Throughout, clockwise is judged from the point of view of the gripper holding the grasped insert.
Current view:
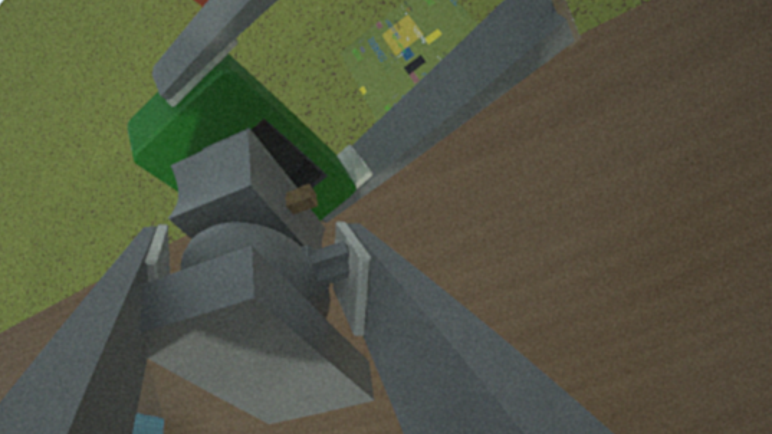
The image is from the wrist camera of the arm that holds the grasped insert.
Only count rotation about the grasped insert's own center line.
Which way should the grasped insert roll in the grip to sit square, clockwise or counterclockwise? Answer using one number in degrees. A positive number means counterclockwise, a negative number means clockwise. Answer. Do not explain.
-31
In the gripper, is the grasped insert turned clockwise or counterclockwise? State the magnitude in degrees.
Counterclockwise, 31 degrees
